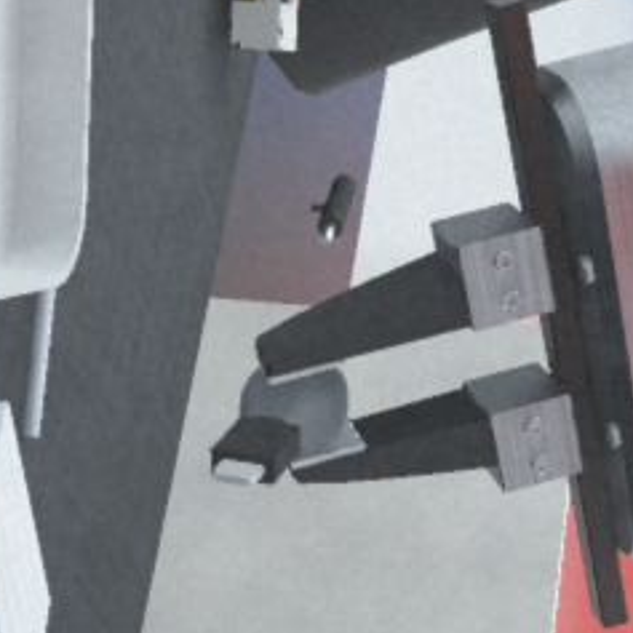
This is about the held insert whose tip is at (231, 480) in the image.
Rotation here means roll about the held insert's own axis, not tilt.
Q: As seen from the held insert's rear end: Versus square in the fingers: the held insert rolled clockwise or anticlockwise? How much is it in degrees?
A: 12.8 deg anticlockwise
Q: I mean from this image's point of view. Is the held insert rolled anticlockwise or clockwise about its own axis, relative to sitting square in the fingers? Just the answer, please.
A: Clockwise
